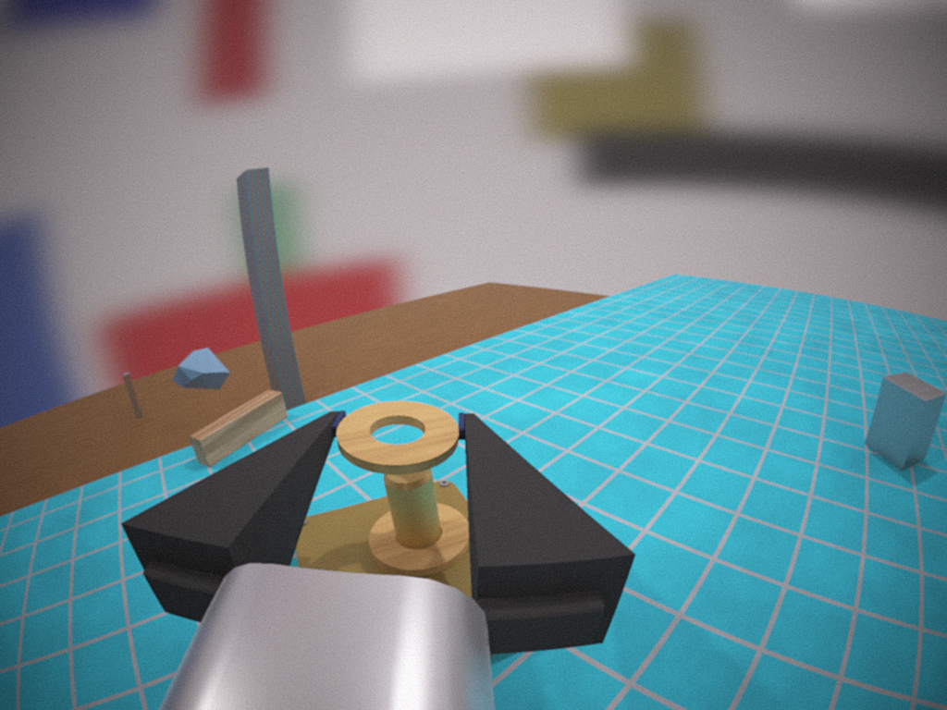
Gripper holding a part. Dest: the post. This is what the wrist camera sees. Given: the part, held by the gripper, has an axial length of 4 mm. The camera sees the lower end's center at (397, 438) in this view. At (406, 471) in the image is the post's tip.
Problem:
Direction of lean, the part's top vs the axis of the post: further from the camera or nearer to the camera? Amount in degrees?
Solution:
nearer, 4 deg
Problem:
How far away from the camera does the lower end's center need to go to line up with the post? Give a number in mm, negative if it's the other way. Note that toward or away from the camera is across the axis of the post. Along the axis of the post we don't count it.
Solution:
5
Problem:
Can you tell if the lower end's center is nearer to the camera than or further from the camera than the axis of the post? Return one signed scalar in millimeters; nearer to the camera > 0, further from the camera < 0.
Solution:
5
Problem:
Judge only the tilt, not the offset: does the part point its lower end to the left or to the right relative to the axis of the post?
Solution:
left
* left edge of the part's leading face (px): (337, 442)
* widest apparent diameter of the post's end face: 40 px
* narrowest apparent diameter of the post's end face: 22 px
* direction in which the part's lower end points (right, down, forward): [-0.05, 0.93, 0.36]
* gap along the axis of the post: 19 mm
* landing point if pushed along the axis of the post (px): (405, 477)
